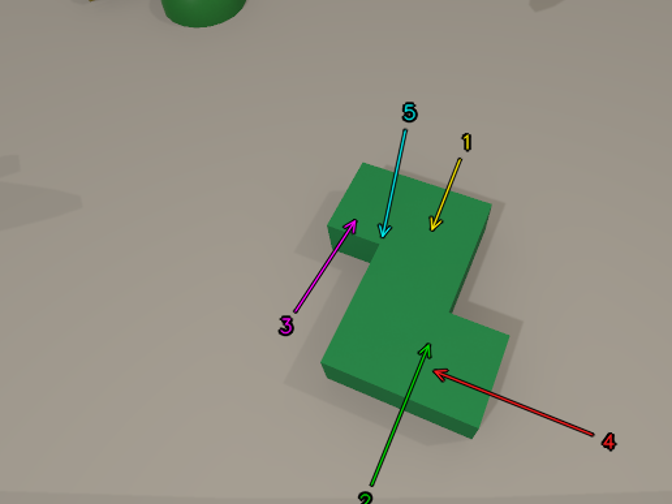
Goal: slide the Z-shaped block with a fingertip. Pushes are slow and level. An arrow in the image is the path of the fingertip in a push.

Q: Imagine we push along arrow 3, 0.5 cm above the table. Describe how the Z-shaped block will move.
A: It slides, and turns clockwise by about 20° (seen from above).
